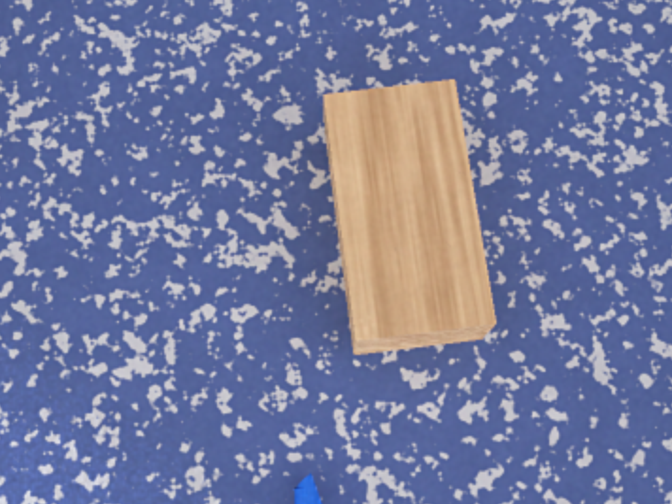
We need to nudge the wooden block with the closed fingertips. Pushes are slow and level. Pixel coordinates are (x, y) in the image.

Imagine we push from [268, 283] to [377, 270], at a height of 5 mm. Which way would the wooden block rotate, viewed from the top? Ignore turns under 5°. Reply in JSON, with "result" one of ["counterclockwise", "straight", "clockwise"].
{"result": "counterclockwise"}
